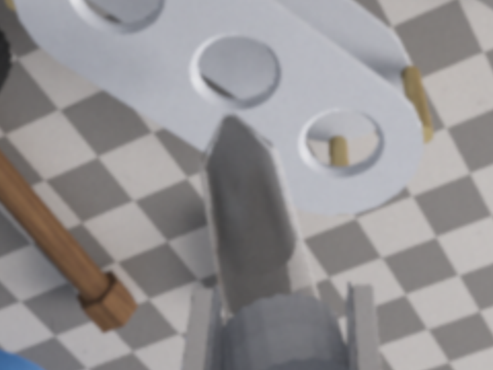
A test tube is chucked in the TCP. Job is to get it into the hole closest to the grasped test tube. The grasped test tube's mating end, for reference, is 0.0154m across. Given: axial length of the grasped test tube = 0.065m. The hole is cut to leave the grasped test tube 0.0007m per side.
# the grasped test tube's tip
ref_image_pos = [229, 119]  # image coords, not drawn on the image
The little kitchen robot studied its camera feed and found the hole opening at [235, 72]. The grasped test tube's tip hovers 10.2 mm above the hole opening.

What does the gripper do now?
Tilt the test tube's tail end 13° left and 3° closer to the camera, pivoting on its tip. Shift the test tube 4.8 mm closer to the camera. Then slide it straight in.
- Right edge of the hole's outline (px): [275, 77]
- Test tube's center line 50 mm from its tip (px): [274, 317]
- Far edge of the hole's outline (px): [231, 105]
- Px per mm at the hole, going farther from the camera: 4.0
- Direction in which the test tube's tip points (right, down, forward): [-0.22, -0.58, 0.79]
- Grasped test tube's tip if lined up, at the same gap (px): [232, 99]
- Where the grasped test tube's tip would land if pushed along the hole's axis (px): [232, 91]
